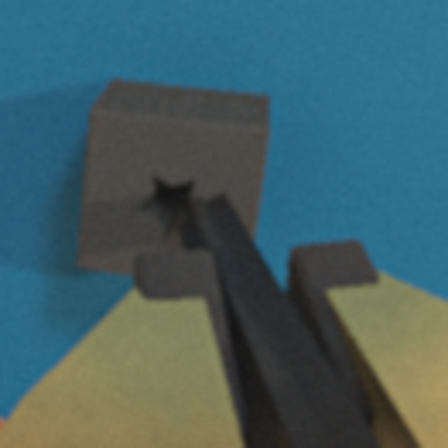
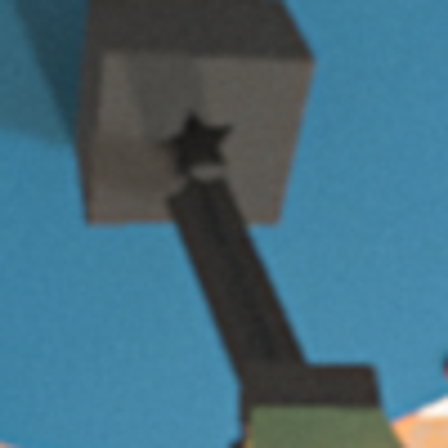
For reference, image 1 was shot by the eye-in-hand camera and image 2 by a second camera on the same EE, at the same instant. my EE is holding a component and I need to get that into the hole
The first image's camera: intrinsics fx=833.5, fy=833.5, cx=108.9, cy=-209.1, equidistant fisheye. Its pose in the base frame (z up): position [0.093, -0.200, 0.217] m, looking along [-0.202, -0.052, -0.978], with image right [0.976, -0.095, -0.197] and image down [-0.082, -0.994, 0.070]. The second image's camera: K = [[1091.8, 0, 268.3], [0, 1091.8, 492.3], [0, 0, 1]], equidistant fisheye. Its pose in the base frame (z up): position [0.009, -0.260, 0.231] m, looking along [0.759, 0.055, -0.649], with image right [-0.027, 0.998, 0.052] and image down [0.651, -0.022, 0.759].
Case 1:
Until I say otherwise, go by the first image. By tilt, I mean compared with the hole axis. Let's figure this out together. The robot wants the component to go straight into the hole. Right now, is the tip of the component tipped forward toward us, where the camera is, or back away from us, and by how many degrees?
Back away from us, 10 degrees.

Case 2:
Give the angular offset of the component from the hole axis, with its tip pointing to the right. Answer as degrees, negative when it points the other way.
-9

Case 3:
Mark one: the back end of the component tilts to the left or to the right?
right

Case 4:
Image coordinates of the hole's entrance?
(170, 204)

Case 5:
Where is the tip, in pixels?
(206, 215)

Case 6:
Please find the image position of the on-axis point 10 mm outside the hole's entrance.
(160, 234)

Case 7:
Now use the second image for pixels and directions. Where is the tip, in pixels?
(196, 193)

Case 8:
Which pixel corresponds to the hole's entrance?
(197, 145)

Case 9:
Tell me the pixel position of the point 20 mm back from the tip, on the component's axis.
(251, 323)

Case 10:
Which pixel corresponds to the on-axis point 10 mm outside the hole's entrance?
(211, 192)

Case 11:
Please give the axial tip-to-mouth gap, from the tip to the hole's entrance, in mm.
3 mm

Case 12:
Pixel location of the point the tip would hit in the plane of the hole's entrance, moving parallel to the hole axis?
(192, 180)

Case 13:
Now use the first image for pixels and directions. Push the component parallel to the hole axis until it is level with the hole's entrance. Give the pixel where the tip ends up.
(207, 207)
